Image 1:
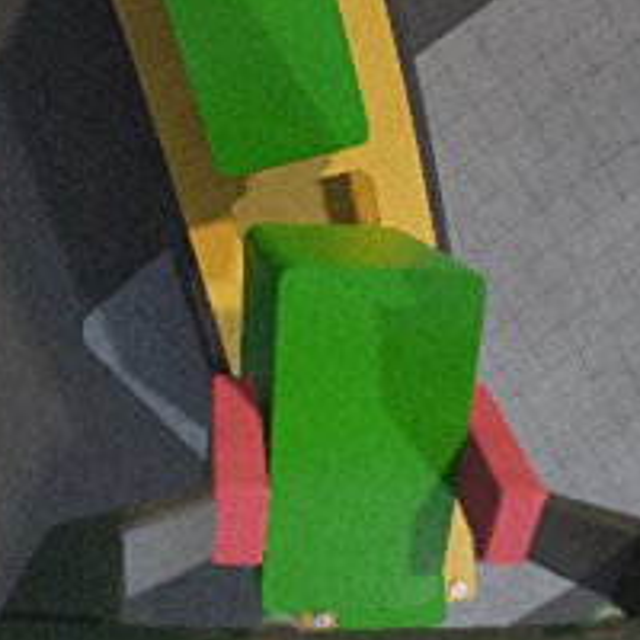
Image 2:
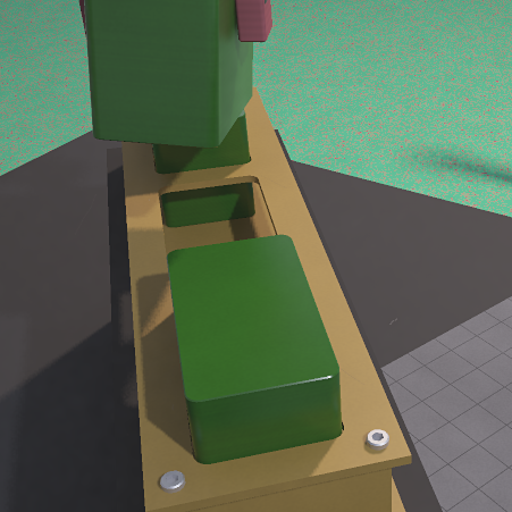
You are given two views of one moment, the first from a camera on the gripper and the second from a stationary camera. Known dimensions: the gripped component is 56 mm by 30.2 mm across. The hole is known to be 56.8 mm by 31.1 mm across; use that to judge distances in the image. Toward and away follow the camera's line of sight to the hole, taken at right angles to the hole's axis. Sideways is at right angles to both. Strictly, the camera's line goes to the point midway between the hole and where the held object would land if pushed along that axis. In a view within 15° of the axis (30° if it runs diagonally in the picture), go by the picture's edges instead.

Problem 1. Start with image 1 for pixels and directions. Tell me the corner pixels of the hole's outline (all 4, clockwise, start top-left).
(227, 201), (369, 166), (412, 392), (288, 421)
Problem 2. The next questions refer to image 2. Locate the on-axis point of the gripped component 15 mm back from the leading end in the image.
(179, 57)
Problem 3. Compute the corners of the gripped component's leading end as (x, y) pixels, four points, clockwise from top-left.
(89, 139), (151, 86), (253, 94), (217, 149)
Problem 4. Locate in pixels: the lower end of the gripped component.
(181, 114)
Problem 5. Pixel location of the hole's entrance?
(218, 224)
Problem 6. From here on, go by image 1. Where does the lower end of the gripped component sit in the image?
(319, 372)
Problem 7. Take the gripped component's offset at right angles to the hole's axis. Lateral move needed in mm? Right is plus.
5.8 mm
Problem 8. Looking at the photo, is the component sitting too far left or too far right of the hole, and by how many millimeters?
Too far left, 5.8 mm
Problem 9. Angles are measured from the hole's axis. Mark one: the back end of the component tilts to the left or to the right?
right
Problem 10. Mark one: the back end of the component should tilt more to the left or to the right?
left
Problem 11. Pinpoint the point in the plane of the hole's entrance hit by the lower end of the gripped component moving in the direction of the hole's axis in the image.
(300, 301)
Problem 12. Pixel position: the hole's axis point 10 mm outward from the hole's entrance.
(333, 320)
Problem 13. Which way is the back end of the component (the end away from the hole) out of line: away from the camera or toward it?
Toward it
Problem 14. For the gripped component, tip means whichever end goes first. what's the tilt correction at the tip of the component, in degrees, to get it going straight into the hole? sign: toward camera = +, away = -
+6.8°
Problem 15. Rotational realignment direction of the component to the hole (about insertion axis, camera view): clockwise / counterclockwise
counterclockwise
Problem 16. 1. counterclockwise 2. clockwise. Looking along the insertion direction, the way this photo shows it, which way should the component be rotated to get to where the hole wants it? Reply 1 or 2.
1
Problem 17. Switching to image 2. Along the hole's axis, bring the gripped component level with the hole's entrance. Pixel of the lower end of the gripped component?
(196, 224)
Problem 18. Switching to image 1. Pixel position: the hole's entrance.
(327, 301)
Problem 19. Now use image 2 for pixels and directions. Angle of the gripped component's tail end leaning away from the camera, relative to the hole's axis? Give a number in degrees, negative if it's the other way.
7.5
